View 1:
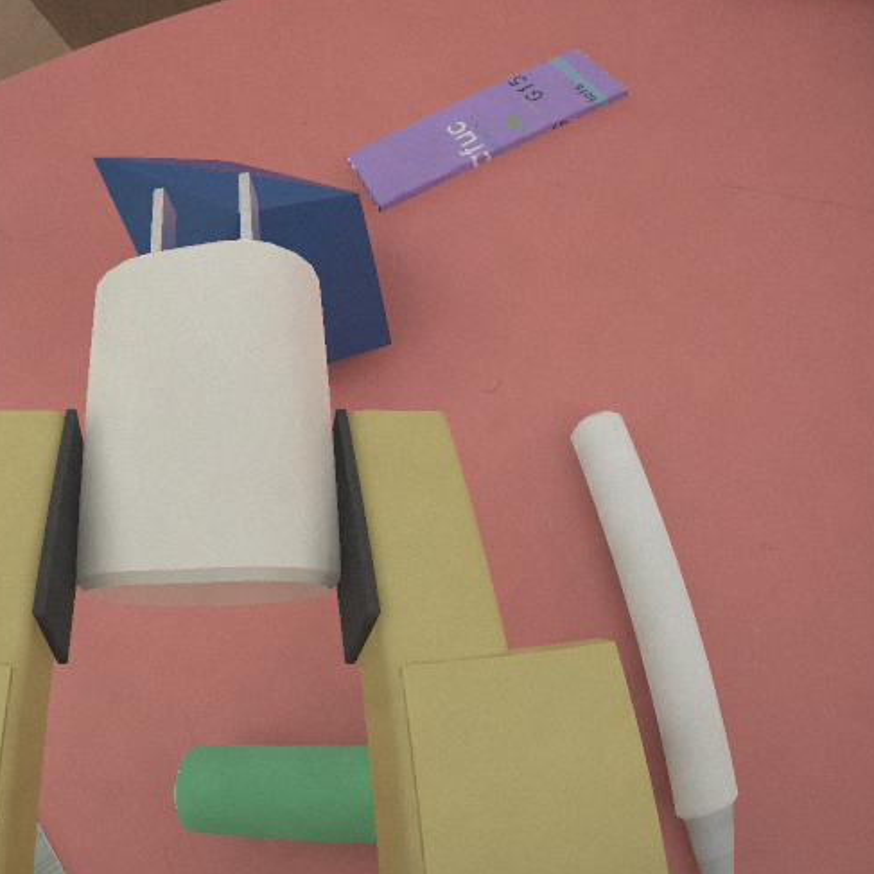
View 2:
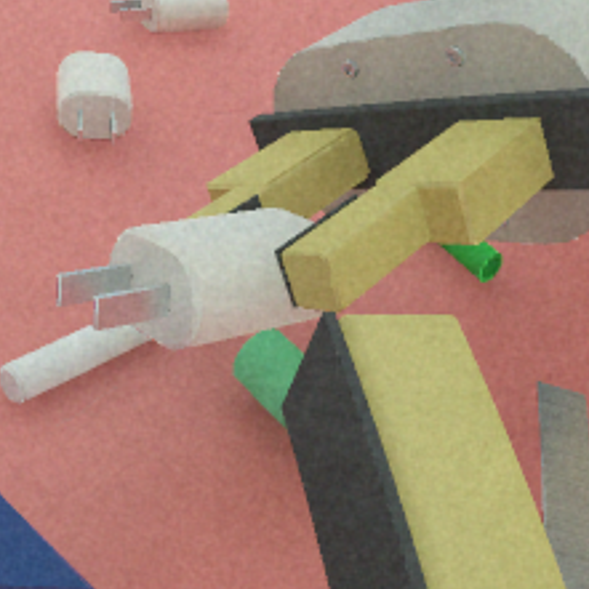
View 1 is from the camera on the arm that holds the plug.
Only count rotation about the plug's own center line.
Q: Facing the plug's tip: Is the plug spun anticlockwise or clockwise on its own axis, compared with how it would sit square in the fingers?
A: clockwise

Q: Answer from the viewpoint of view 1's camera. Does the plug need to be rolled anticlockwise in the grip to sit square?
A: no

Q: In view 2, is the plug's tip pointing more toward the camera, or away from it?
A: toward

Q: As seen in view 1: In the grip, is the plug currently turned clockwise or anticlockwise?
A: anticlockwise

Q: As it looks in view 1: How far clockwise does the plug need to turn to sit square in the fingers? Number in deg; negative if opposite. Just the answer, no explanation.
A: 15

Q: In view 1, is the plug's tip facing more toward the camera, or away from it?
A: away
